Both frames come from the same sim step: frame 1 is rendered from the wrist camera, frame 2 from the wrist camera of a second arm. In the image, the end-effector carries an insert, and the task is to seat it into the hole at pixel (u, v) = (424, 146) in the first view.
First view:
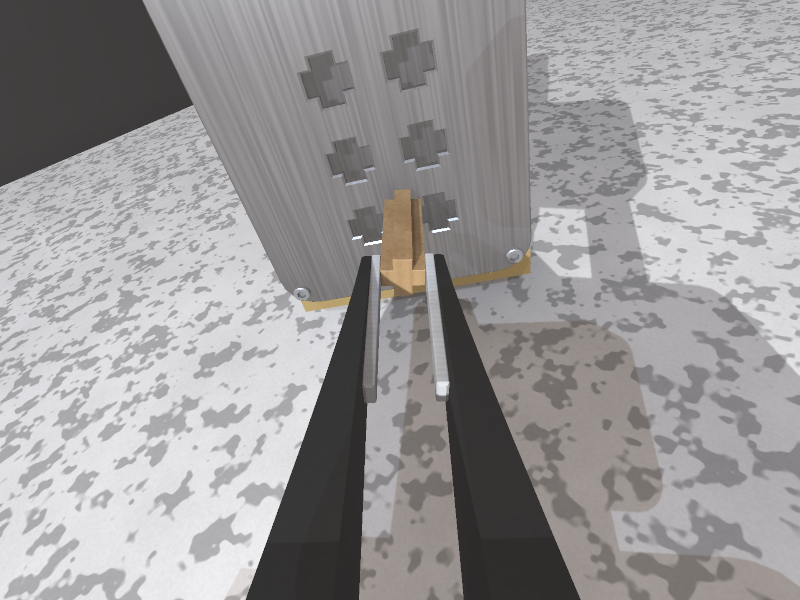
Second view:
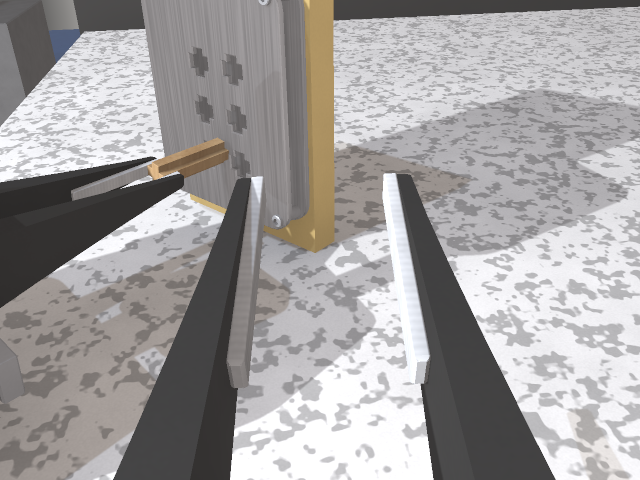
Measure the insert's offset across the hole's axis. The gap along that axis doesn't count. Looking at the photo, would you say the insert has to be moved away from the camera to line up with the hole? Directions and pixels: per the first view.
No

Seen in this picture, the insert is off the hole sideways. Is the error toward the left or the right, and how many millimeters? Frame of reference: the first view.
Toward the left, 6.8 mm

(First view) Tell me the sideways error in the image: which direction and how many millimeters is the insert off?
Left, 6.8 mm

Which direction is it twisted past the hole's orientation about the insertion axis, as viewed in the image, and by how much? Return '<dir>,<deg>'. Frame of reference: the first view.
clockwise,11

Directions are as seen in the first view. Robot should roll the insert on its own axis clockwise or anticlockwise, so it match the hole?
anticlockwise
